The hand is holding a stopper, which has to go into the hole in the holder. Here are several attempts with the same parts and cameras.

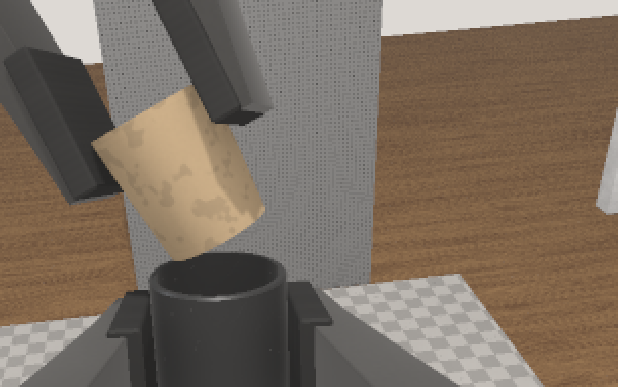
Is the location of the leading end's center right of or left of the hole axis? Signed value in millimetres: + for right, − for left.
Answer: 0.7
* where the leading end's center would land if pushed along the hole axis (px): (220, 265)
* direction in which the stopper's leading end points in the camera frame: [0.48, 0.84, 0.24]

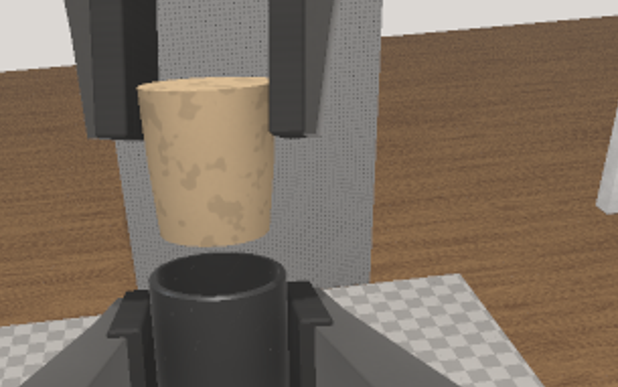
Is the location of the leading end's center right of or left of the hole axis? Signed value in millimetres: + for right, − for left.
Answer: 0.0
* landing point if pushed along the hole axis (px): (217, 272)
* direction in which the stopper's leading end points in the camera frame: [0.04, 0.94, 0.35]

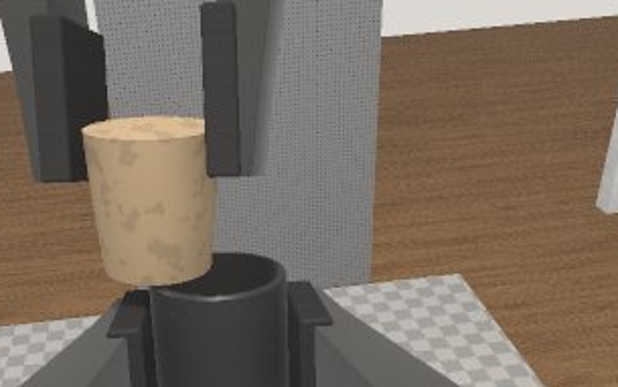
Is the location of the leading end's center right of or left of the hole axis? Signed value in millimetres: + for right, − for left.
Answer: -10.5
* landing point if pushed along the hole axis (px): (158, 271)
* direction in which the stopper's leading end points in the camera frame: [0.01, 0.93, 0.37]

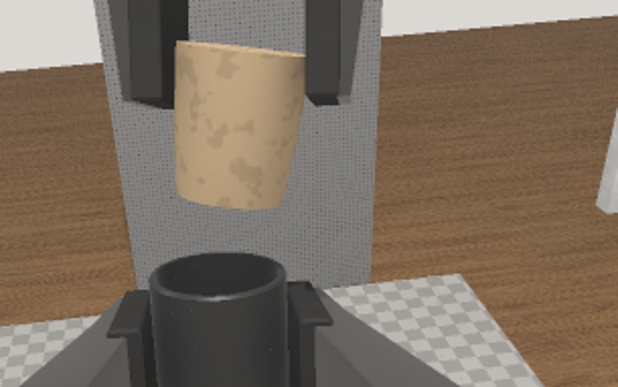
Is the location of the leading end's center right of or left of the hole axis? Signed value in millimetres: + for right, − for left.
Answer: 2.8
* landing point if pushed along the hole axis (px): (232, 264)
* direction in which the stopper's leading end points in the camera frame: [-0.10, 0.93, 0.34]

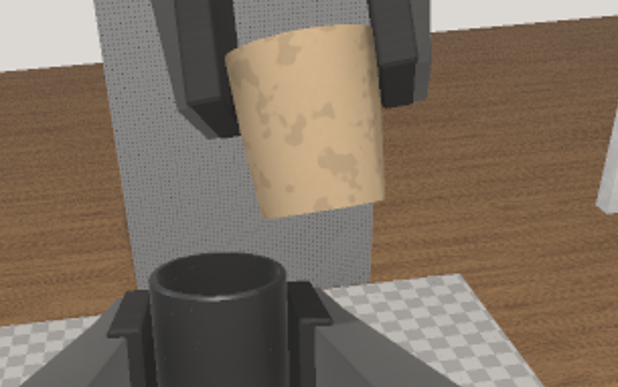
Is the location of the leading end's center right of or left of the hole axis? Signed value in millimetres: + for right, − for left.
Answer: 17.9
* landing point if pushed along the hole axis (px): (323, 294)
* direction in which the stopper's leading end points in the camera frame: [0.16, 0.98, 0.11]

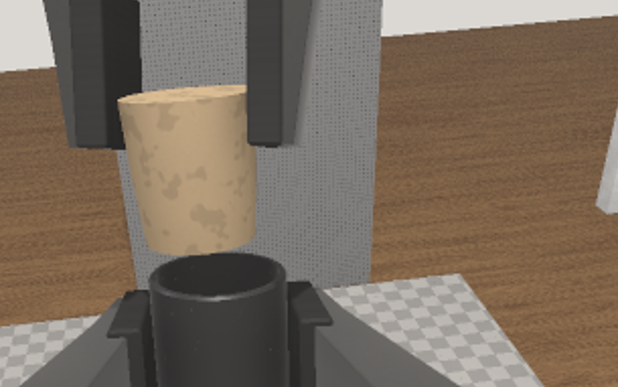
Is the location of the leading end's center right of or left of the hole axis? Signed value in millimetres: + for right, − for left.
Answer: -2.5
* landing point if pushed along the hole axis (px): (203, 272)
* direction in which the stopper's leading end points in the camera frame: [0.08, 0.94, 0.34]

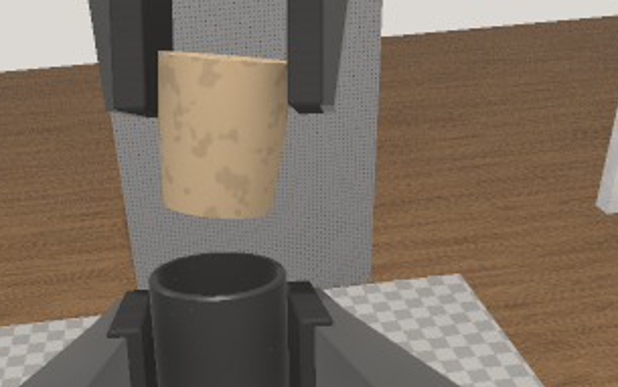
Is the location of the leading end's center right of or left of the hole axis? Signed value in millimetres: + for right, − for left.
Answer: 0.5
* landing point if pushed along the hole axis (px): (220, 268)
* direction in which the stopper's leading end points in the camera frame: [-0.08, 0.94, 0.33]

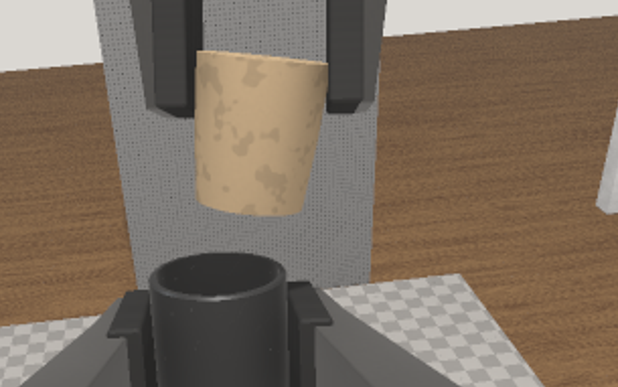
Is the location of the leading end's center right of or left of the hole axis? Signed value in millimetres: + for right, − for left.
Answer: 6.3
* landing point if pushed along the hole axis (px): (251, 263)
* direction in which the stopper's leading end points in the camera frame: [-0.10, 0.94, 0.33]
